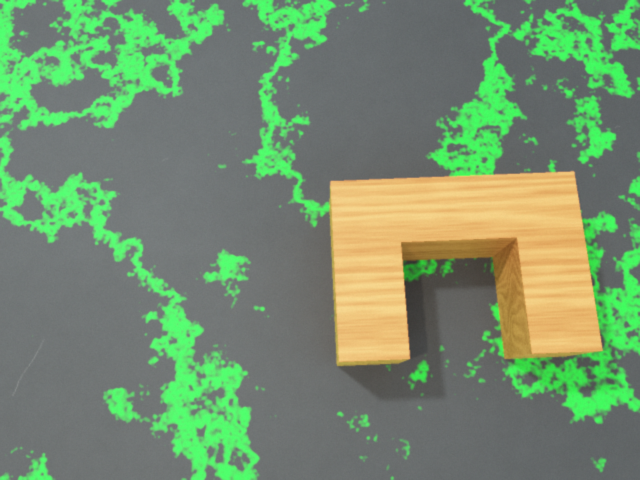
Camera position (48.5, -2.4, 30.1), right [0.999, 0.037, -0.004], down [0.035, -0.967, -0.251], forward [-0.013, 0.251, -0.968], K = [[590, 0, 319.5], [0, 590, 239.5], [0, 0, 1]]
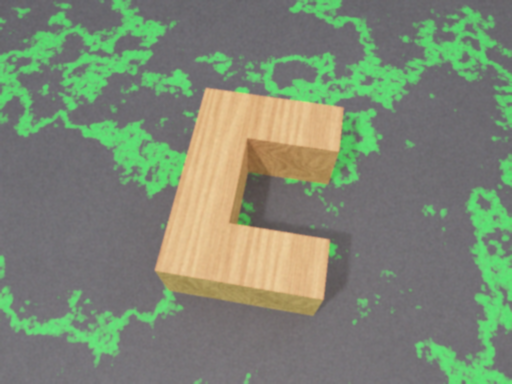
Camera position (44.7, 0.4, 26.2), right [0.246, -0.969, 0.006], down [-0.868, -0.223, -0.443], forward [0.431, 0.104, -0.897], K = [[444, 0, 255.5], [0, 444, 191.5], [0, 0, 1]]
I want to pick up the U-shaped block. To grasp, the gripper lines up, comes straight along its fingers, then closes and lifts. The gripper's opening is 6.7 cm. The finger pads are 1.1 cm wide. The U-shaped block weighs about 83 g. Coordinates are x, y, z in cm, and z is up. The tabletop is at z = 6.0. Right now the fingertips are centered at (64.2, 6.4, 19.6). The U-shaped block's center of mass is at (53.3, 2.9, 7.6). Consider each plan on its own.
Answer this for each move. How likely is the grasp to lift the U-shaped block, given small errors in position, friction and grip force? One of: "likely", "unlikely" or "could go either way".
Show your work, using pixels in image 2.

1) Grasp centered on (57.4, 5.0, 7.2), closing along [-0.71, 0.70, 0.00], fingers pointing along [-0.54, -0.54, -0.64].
Open fingertips: (168, 150) and (281, 95)
Their height above the table: 1.2 cm
Way in: clear.
The fingers overlap it by 1.7 cm from their tips.
They meet a corner or a slope.
That's too steep for friction to hold.
Answer: unlikely

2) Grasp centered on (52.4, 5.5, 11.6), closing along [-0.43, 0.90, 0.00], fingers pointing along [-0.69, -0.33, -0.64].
Open fingertips: (84, 171) and (259, 141)
Their height above the table: 5.6 cm
Way in: clear.
Between the pads: nothing. They close 2.6 cm to the side of it.
Answer: unlikely
